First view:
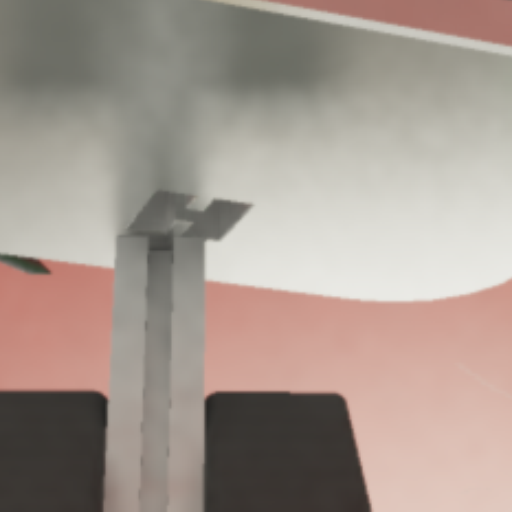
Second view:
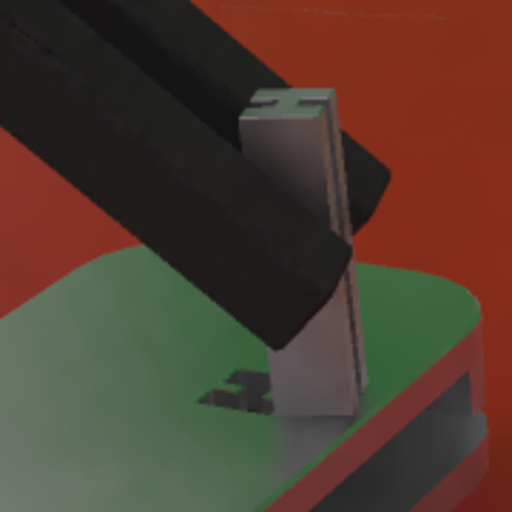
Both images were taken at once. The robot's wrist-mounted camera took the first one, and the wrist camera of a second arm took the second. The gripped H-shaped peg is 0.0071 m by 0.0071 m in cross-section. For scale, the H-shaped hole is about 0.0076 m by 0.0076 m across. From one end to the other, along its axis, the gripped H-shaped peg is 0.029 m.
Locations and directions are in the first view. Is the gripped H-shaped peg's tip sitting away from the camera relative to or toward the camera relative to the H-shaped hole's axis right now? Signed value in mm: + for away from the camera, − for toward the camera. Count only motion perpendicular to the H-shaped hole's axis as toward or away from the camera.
+7

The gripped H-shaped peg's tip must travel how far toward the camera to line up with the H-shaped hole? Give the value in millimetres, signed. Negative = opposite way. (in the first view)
+7

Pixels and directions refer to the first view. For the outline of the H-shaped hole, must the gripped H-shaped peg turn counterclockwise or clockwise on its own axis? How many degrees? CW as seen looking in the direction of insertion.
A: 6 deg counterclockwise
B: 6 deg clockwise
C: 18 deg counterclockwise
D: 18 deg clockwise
D

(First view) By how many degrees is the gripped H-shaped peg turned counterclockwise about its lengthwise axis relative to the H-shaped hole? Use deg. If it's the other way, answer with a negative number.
+18

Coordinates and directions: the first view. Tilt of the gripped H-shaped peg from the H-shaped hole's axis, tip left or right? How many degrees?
0 deg

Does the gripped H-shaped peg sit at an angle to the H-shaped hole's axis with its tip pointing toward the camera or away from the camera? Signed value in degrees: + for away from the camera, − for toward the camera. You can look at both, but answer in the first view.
+2

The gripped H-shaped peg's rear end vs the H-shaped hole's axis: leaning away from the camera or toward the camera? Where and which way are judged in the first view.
Toward
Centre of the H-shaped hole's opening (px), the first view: (189, 216)
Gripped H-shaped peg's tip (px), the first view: (160, 254)
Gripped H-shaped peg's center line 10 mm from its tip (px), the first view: (157, 375)
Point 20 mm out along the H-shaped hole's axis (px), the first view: (186, 483)
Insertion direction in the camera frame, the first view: [-0.01, -0.83, 0.55]
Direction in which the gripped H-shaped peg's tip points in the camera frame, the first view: [-0.01, -0.81, 0.59]
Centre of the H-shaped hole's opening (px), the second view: (253, 391)
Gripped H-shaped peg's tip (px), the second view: (322, 400)
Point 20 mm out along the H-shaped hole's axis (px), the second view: (236, 187)
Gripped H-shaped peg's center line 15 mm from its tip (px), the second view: (304, 247)
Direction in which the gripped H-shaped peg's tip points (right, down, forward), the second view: [0.06, 0.93, 0.37]
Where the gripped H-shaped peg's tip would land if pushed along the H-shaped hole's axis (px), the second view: (322, 403)
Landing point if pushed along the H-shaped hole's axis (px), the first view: (160, 250)

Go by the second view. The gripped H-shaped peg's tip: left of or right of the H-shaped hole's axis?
Right

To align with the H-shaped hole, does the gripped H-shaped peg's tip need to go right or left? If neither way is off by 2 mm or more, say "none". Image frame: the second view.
Left

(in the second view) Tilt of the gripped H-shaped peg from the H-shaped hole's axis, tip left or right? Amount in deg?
2 deg right
